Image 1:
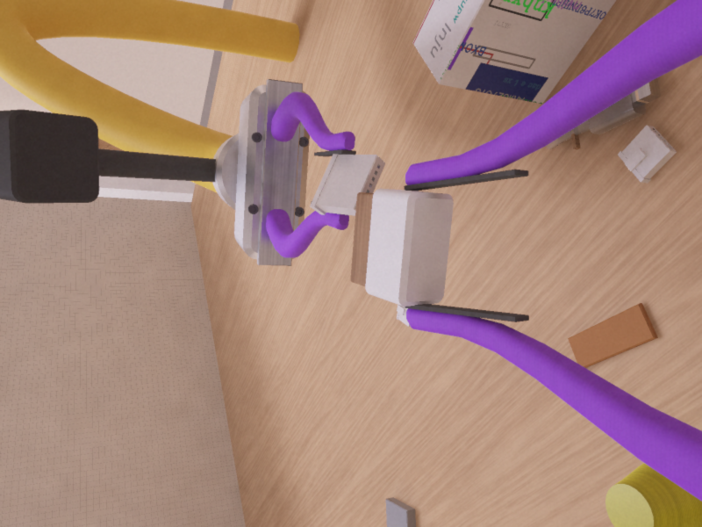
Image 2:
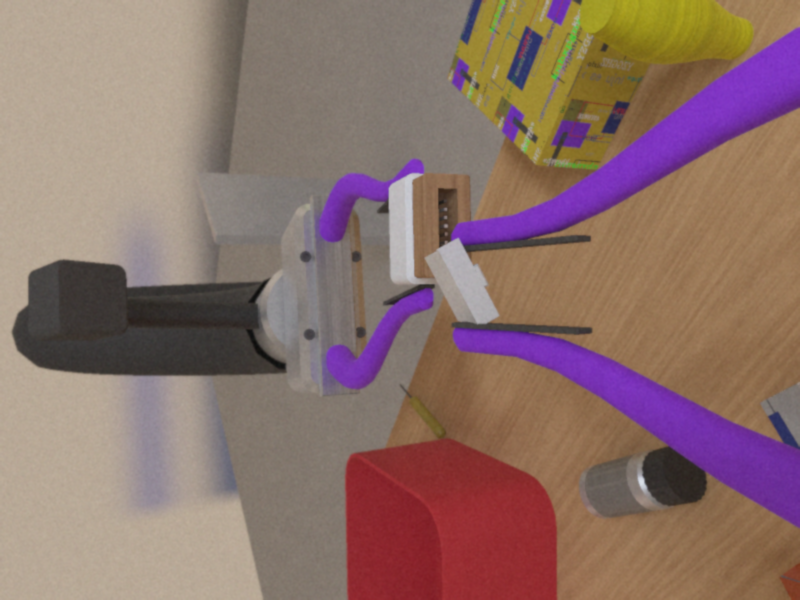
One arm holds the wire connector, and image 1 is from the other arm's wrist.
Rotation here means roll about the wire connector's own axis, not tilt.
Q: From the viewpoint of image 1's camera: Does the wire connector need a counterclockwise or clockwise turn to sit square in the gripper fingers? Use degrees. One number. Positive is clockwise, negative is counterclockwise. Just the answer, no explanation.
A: -27
